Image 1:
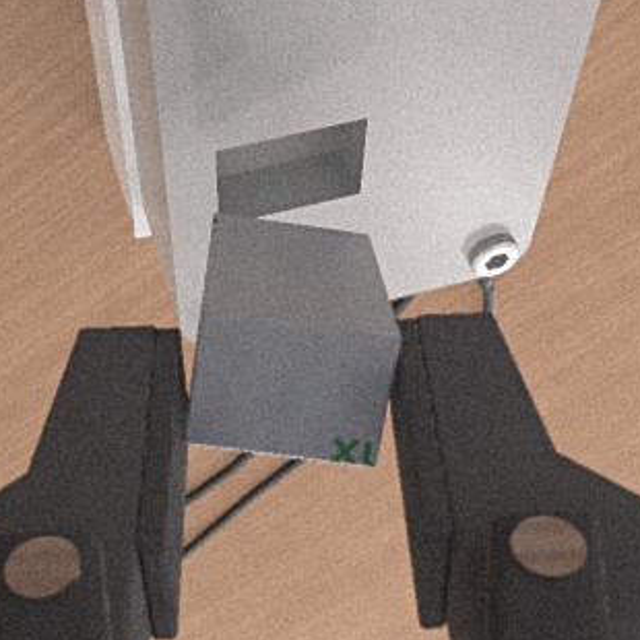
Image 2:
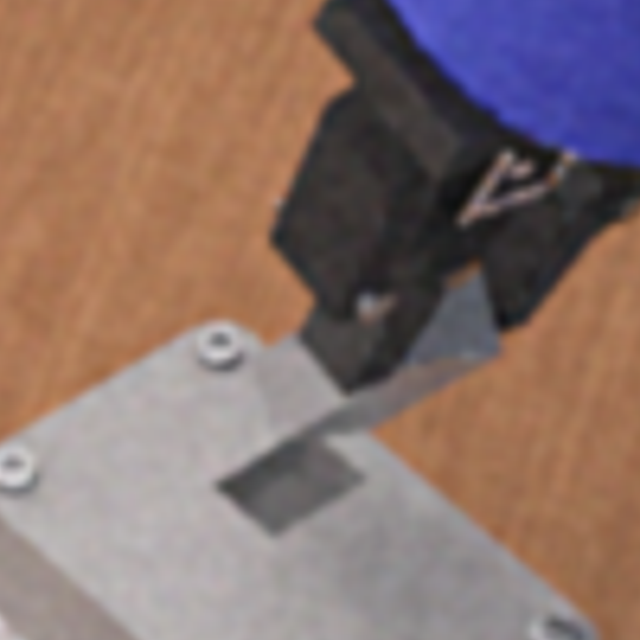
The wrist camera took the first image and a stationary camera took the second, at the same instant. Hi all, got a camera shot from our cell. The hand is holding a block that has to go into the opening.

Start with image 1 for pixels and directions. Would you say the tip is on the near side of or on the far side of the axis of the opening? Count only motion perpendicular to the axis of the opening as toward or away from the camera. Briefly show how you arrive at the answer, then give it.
Image 1: tip at [283, 275], opening at [291, 173]
Image 2: tip at [309, 396], opening at [290, 482]
Let g be the gap along the axis, d the offset away from image 1's camera, and s the offset to the right in image 1
s ≈ -4.7 mm
In image 1 it looks 9.1 mm out along the axis: 0.78 g + 0.63 d + 0.02 s = 9.1
In image 2 it looks 1.6 mm across the axis (right is positive): -0.85 d - 0.52 s = 1.6
Solving: g = 11.0 mm, d = 1.0 mm
So: Far side

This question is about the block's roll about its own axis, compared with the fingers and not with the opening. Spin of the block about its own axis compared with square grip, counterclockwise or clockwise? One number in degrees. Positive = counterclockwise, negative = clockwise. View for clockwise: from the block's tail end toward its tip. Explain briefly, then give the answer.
Across its tip, its midline runs from [206, 265] to [359, 286]
Square in the fingers, that would run from [205, 278] to [360, 272]
So it's rolled about 11° clockwise
So: -11

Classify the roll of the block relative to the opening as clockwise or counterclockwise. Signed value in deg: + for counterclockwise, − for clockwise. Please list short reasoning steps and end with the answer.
Across its tip, its midline runs from [206, 265] to [359, 286]
Matched to the opening, that would run from [206, 282] to [360, 268]
So it's rolled about 14° clockwise
So: -14

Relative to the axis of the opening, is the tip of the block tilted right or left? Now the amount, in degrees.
5° right

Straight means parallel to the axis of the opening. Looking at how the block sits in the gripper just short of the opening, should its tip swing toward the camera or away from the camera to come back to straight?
Its tip should swing 37° toward the camera.
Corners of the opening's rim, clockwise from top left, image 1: [215, 151], [367, 117], [360, 193], [218, 226]
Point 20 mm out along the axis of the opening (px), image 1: [354, 324]
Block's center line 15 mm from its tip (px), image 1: [286, 330]
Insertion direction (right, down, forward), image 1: [-0.30, -0.76, 0.58]
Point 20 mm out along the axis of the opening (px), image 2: [298, 370]
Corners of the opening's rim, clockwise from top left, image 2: [211, 485], [307, 426], [369, 479], [273, 539]
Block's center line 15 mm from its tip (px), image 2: [380, 353]
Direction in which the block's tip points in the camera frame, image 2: [-0.53, 0.21, 0.82]
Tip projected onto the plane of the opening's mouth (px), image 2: [304, 457]
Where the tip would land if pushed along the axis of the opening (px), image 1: [252, 195]
